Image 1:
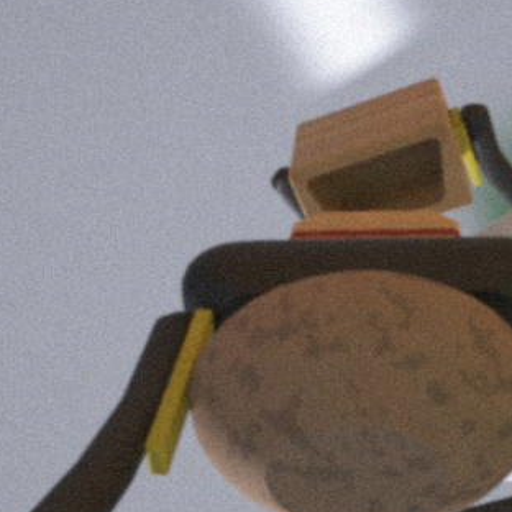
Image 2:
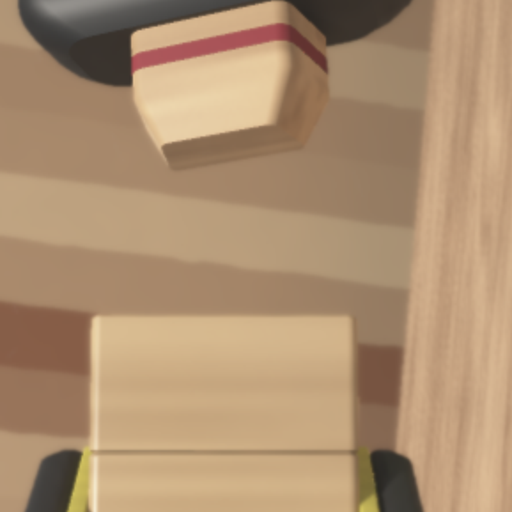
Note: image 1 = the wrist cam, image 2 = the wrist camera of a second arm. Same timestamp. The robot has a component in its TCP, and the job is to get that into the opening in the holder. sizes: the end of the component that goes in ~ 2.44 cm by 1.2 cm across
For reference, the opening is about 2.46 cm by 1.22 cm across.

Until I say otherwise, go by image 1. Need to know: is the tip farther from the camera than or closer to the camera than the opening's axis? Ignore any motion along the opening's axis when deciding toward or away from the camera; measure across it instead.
Closer
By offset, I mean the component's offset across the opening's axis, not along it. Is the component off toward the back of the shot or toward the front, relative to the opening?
Toward the front
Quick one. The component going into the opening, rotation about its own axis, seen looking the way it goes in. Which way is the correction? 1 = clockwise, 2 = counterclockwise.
2
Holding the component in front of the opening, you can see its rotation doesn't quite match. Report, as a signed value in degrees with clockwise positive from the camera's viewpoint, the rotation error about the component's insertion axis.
+17 degrees
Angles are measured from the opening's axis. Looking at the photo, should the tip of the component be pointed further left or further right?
It should be pointed further left.
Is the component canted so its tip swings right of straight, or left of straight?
Right
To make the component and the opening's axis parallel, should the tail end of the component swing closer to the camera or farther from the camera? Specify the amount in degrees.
Closer, 1 degree
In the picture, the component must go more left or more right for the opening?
More right
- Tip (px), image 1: [378, 236]
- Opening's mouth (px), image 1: [381, 188]
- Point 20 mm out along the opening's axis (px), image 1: [383, 241]
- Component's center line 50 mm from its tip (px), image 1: [360, 454]
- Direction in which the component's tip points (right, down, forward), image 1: [0.03, -0.54, 0.84]
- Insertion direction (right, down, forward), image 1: [-0.02, -0.53, 0.85]
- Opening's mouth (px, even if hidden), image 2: [226, 331]
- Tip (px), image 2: [227, 147]
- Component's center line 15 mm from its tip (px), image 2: [221, 31]
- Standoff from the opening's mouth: 24 mm
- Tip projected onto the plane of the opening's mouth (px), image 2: [227, 336]
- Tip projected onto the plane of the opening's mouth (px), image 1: [376, 175]
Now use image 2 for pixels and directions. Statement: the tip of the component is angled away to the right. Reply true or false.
true
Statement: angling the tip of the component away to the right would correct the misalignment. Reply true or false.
false
